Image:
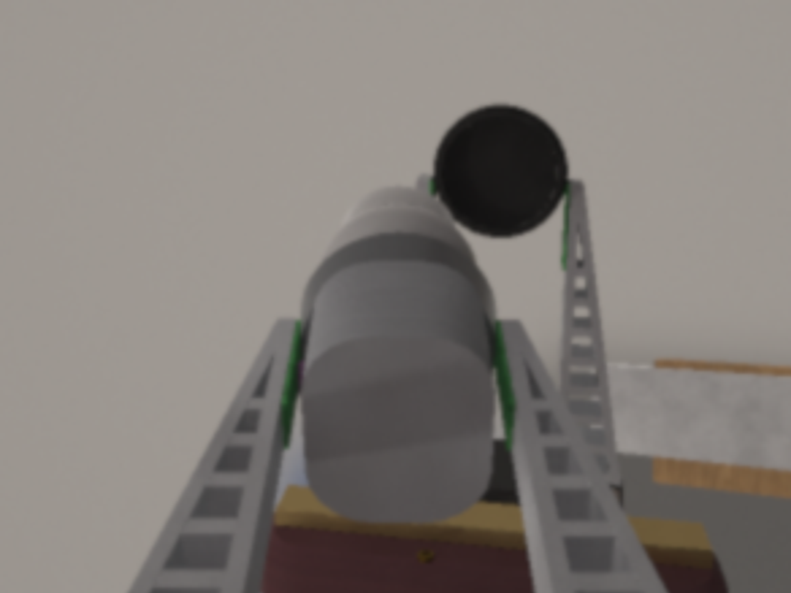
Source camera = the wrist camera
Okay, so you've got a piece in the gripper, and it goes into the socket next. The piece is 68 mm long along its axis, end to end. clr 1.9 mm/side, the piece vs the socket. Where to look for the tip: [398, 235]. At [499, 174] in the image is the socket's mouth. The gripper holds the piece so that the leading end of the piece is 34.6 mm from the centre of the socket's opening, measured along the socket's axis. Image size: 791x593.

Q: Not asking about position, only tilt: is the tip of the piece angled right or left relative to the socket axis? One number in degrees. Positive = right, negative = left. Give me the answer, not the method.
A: -7
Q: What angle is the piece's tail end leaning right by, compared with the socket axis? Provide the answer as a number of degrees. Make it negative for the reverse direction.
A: 7
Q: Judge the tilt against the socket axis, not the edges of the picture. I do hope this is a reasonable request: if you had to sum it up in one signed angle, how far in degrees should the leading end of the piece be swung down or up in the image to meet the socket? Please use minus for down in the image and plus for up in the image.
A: -20°
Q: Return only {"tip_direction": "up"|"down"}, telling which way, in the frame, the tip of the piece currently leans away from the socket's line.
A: {"tip_direction": "up"}
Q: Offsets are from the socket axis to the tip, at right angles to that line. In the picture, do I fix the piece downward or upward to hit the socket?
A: Fix it upward in the picture.
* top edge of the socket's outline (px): [500, 116]
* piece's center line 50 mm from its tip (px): [398, 366]
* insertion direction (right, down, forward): [0.15, -0.10, 0.98]
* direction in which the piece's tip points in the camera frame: [0.01, -0.44, 0.90]
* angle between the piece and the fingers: 0 degrees
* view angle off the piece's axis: 28 degrees
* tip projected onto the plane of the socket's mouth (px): [415, 218]
